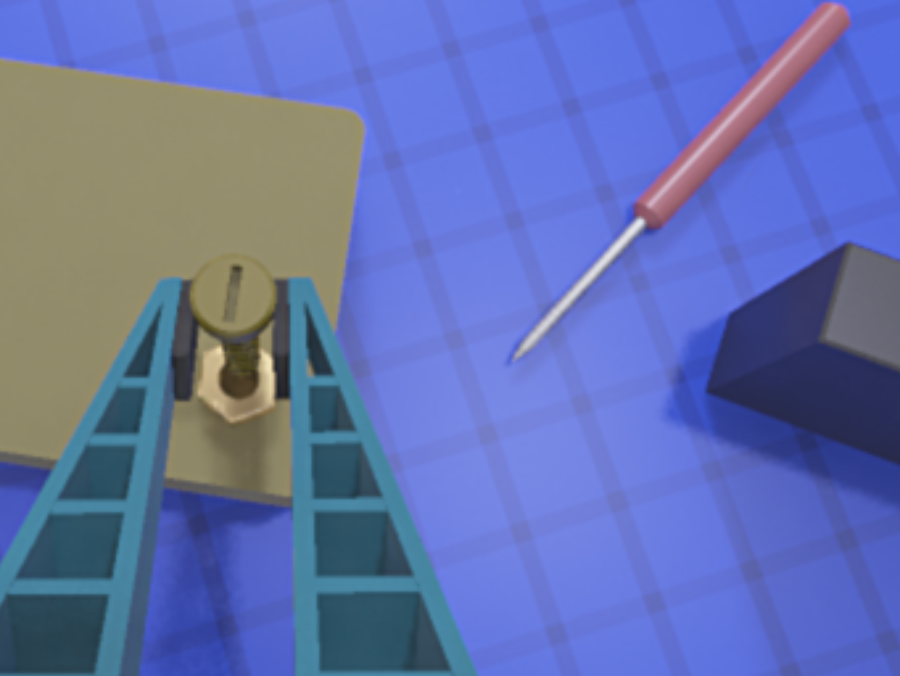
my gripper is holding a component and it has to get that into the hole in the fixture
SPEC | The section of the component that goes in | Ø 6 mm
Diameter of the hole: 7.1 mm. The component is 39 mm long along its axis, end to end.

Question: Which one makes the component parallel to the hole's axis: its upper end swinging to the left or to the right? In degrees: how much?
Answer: 0°

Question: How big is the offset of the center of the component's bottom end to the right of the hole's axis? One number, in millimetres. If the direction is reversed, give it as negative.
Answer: 1

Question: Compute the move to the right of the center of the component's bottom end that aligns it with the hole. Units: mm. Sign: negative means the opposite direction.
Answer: -1
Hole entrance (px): [238, 378]
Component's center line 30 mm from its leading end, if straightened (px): [234, 321]
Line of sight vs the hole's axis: 9°

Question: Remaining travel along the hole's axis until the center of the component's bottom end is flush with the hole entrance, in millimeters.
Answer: Can't tell exactly from nearly end-on: probably 0 to 21 mm. A look from the side would help.
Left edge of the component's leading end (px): [224, 358]

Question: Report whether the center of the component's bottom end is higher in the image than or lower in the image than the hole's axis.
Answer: Higher

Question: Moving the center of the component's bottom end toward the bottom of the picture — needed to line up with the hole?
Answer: Yes
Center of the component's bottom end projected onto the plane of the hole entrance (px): [244, 364]
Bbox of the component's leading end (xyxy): [224, 340, 260, 375]
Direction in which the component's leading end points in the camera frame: [0.00, 0.29, 0.96]
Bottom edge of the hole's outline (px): [238, 399]

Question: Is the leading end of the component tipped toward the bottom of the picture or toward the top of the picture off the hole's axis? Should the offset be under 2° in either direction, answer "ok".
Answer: Down
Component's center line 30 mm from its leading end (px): [235, 311]
